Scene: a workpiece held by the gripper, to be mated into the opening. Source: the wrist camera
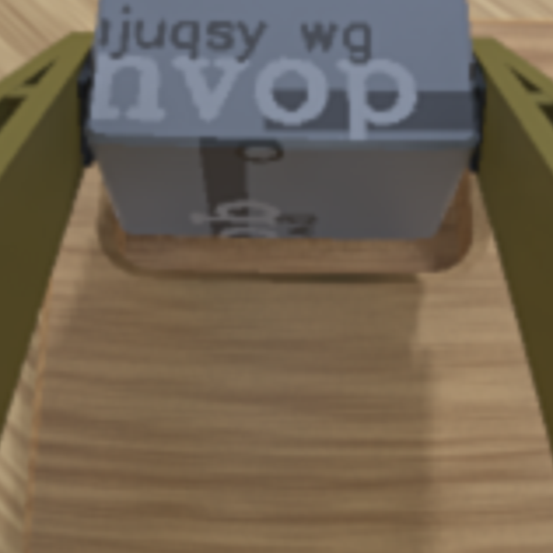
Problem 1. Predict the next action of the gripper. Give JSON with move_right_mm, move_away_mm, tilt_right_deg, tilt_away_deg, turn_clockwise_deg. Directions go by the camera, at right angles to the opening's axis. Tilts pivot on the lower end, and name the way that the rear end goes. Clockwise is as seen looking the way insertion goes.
{"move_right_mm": 2.0, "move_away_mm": 1.4, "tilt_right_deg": 0, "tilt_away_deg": 0, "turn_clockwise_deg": 0}
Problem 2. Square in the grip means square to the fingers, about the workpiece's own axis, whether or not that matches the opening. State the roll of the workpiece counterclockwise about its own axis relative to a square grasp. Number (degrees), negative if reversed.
0
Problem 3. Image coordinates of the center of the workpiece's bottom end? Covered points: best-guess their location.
(279, 167)
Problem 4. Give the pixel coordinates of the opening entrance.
(294, 170)
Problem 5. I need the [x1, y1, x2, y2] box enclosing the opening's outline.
[107, 76, 478, 267]
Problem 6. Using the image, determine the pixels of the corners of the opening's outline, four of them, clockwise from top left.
(124, 76), (465, 80), (478, 267), (107, 262)
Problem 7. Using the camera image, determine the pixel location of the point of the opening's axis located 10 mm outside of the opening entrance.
(296, 141)
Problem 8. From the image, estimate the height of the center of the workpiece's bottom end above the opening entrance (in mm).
4.2
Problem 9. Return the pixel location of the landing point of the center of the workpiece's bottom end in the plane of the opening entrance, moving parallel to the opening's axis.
(279, 179)
